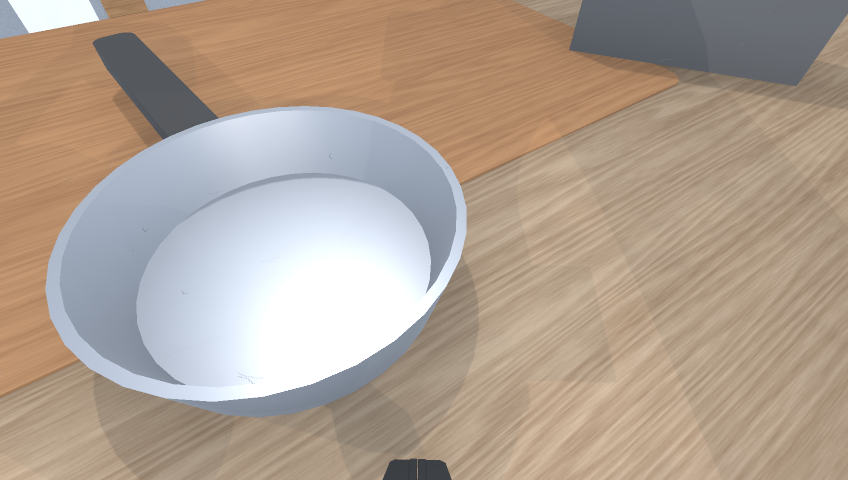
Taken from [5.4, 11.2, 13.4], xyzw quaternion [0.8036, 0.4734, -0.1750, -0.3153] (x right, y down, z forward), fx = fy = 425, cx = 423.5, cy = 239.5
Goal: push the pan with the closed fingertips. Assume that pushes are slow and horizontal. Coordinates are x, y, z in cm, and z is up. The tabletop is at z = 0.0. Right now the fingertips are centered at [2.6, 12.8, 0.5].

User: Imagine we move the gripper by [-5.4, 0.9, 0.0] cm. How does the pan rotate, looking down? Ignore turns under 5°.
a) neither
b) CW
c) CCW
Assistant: c
